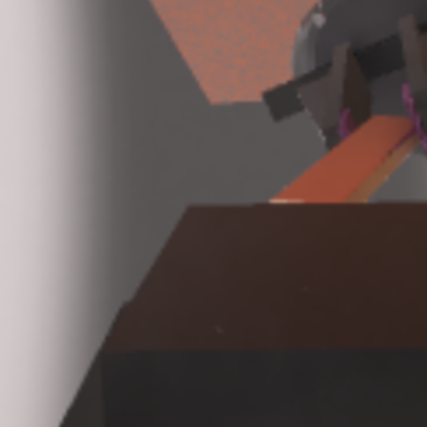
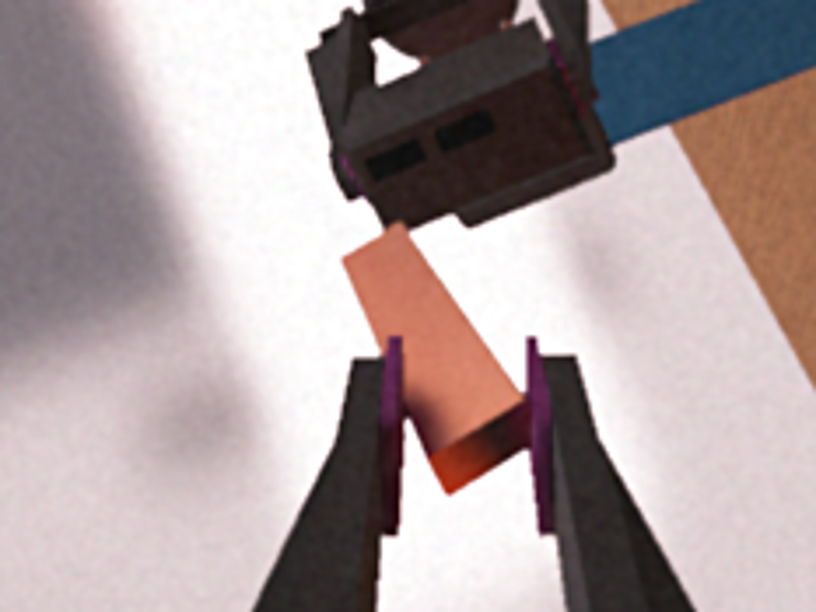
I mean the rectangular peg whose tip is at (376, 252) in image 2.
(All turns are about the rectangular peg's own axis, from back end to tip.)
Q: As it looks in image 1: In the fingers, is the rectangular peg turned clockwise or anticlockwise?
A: clockwise
